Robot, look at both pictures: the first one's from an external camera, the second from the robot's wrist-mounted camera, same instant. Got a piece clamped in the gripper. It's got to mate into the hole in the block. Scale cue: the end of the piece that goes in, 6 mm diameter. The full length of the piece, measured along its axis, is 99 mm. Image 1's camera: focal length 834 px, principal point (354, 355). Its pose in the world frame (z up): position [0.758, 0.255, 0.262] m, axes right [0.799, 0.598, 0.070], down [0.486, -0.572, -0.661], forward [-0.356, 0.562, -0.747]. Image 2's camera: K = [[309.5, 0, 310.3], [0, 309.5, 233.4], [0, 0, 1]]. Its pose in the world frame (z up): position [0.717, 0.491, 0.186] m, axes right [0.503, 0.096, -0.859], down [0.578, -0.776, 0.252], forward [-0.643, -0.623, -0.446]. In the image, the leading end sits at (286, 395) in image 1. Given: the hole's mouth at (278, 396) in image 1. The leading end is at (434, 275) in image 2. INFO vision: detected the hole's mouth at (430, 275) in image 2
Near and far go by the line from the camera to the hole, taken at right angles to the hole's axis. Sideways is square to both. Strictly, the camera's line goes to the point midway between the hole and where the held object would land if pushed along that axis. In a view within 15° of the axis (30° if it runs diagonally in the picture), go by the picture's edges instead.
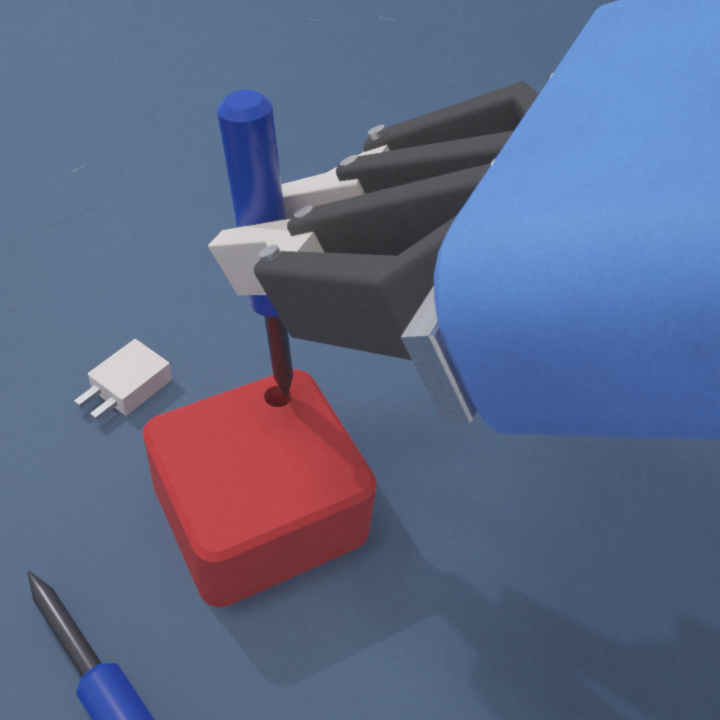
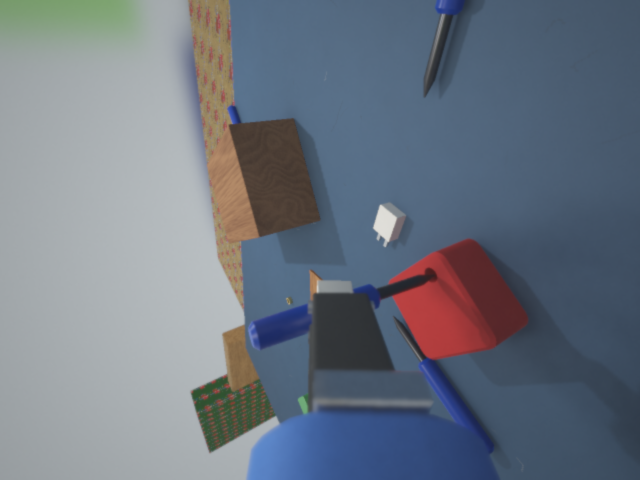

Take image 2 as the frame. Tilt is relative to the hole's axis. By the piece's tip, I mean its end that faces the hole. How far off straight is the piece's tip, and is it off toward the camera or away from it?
5°, toward the camera
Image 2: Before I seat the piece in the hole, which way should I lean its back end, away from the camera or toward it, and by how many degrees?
Toward the camera, by 5 degrees.
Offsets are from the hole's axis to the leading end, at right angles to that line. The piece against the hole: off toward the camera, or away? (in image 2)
toward the camera
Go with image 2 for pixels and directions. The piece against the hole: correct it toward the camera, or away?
away
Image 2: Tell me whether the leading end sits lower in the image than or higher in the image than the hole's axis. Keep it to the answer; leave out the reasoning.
lower
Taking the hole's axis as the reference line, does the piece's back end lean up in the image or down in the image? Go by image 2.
up
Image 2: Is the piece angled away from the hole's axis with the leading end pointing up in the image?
no
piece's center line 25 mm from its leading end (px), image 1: (278, 337)
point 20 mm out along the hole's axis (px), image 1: (278, 352)
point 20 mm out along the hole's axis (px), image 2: (403, 287)
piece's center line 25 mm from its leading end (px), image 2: (395, 288)
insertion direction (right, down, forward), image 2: [0.86, -0.25, 0.45]
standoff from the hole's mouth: 0.2 mm
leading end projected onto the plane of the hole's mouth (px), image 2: (434, 275)
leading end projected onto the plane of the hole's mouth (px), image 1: (286, 395)
